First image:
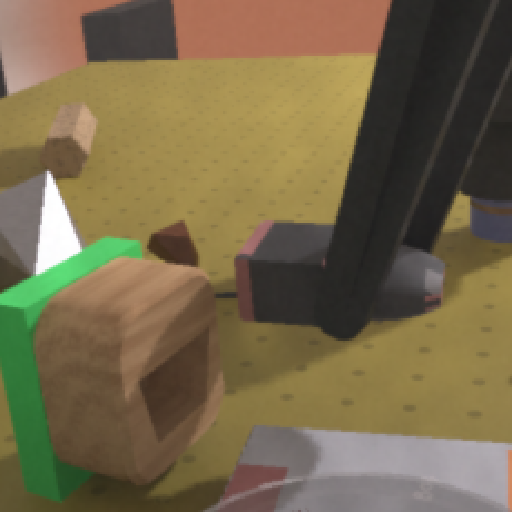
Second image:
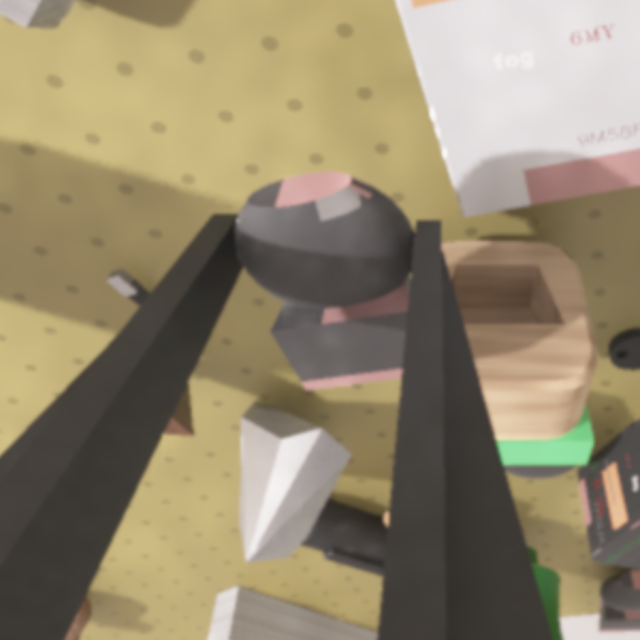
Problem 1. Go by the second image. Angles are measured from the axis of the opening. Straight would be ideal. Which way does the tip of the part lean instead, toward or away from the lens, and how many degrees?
Toward the lens, 1.7°
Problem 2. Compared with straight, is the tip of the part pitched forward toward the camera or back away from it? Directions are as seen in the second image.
The tip is pitched forward toward the camera.
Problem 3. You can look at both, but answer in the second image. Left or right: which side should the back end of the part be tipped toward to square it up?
Right
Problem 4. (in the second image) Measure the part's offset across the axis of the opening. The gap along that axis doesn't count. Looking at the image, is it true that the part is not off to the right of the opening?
Yes
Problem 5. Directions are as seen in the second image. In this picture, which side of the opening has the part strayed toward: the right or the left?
It has strayed toward the left.
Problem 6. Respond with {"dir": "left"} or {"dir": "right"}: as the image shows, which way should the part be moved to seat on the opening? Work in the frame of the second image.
{"dir": "right"}
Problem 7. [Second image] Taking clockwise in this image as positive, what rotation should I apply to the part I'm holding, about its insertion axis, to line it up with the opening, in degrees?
-1.8°
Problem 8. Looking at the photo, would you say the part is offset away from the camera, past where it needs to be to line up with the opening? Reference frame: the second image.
No
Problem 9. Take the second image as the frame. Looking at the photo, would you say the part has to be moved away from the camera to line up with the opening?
Yes
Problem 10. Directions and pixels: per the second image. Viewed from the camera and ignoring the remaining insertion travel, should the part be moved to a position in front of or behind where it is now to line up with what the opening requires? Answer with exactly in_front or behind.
behind
